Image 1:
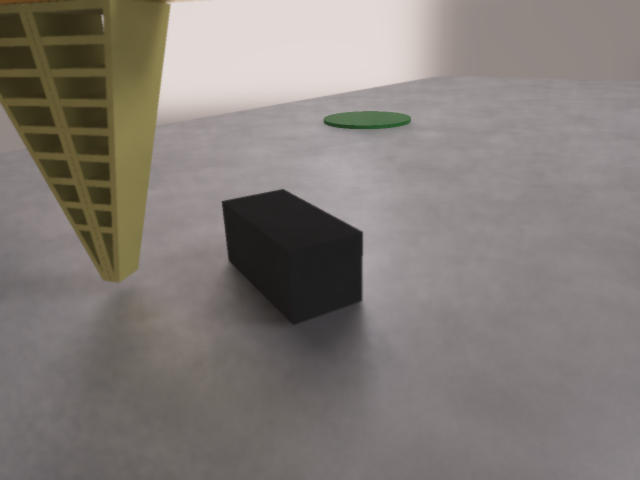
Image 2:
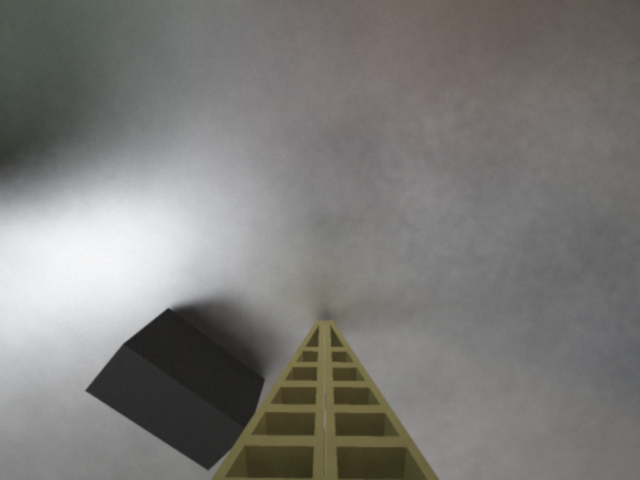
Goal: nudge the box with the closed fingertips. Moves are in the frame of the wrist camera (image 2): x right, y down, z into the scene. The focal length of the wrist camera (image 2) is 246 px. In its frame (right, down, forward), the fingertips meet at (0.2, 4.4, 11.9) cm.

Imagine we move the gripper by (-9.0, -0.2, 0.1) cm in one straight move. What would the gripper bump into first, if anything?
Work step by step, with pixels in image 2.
Path of the gripper's tip: (324, 331) to (140, 326)
Height above the table: 0.5 cm to 0.5 cm
After 5.1 cm, a finger hits the box at (173, 379).
Answer: The box
